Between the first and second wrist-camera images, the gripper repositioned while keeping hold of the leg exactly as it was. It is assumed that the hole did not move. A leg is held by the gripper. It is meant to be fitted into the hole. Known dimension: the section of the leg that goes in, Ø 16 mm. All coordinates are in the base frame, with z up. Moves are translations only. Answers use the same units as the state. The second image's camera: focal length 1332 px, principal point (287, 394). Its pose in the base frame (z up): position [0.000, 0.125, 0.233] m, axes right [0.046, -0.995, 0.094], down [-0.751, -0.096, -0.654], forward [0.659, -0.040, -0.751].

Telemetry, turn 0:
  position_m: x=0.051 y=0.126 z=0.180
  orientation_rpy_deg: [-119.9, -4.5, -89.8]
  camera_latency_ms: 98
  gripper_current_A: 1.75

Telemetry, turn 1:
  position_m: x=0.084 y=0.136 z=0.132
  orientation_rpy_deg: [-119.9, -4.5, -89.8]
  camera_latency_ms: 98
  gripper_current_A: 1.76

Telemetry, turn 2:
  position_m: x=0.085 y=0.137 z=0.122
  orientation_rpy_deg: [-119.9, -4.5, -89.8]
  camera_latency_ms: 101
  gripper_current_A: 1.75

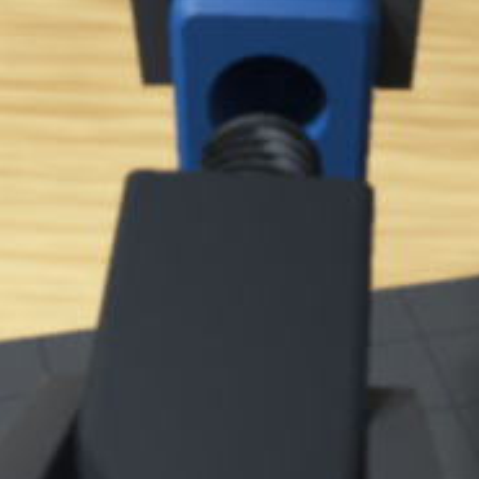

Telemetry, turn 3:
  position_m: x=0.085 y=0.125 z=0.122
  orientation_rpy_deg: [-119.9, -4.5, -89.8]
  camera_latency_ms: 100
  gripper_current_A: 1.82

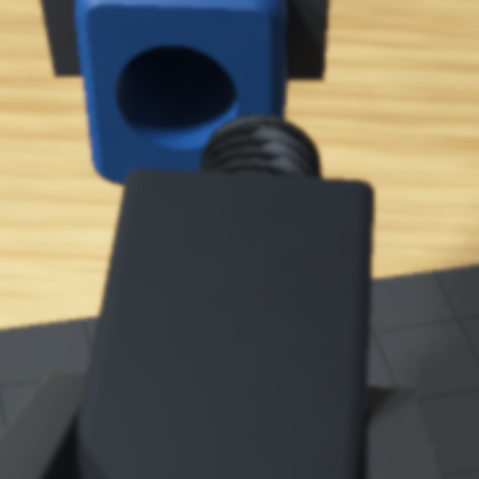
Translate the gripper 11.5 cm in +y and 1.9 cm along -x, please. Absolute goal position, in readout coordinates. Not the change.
x=0.066 y=0.240 z=0.122
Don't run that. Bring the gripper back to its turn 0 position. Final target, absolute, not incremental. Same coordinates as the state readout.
x=0.051 y=0.126 z=0.180
